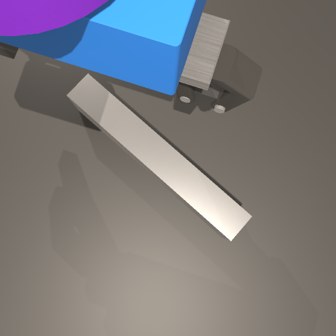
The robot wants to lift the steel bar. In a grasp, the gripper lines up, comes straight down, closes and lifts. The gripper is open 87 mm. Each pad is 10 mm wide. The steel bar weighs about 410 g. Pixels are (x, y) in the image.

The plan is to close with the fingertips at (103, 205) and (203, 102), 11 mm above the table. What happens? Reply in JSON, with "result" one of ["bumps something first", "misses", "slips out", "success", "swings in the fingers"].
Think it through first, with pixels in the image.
Way in: clear.
The fingers overlap it by 13 mm from their tips.
Width at the pads: 17 mm
Once gripped, the pads press on it head-on.
Weight: about 410 g
Center of mass: (157, 158), 4 mm horizontally from the middle of where it's gripped
The pads can hold that.
Answer: {"result": "success"}
